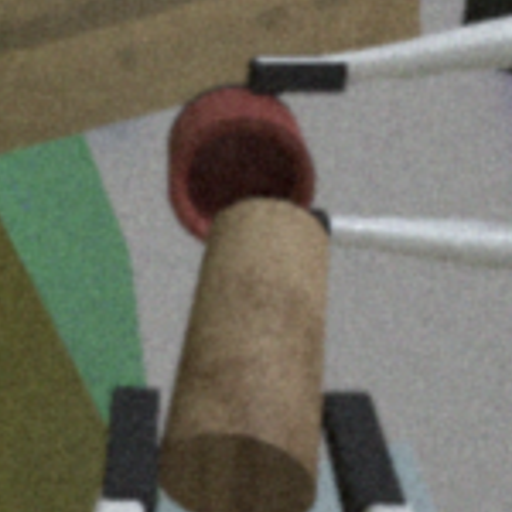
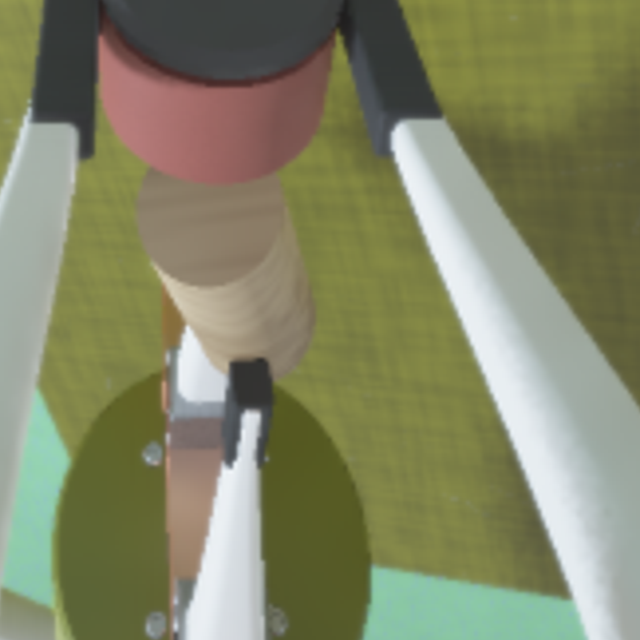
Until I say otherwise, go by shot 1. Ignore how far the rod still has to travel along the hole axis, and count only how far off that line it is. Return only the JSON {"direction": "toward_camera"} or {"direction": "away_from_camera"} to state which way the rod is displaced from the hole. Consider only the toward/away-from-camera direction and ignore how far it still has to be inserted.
{"direction": "away_from_camera"}
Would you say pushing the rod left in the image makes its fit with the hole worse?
No
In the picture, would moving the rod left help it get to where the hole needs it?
Yes
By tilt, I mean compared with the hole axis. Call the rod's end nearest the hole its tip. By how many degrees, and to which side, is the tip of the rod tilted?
13.3° to the right
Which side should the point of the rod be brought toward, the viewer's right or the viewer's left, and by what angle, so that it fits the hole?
The viewer's left, 13.3°
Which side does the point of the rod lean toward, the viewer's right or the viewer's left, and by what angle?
The viewer's right, 13.3°
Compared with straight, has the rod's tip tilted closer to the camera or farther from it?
Closer to the camera.
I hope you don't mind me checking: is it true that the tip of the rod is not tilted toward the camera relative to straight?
No
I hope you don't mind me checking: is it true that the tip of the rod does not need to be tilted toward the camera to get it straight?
Yes
